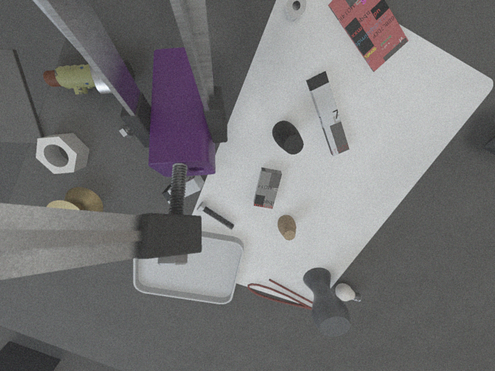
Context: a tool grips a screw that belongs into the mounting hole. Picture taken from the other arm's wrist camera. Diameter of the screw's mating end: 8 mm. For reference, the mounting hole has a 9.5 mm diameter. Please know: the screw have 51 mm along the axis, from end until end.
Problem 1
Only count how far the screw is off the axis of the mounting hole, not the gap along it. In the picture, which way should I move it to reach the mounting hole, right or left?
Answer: right
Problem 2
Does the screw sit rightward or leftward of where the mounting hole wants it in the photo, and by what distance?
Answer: Leftward, 9 mm
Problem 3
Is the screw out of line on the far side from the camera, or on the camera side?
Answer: On the camera side, 9 mm.
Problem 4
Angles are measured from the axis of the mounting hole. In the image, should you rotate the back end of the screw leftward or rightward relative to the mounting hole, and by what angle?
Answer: Rightward, 3°
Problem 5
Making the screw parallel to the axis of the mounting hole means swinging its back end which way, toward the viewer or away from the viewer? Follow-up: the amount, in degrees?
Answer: Away, 4°
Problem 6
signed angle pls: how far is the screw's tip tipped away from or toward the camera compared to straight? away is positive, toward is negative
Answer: +4°
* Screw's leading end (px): (180, 165)
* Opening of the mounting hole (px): (196, 169)
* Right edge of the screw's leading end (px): (187, 166)
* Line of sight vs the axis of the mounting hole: 73°
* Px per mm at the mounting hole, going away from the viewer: 0.5
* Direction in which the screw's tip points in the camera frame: [-0.02, -0.95, 0.31]
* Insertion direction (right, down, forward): [-0.06, -0.97, 0.23]
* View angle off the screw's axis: 68°
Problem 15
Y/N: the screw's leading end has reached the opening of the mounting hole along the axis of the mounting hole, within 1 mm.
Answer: Yes
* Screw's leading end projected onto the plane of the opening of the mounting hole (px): (180, 164)
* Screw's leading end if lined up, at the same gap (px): (196, 170)
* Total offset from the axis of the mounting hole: 12 mm
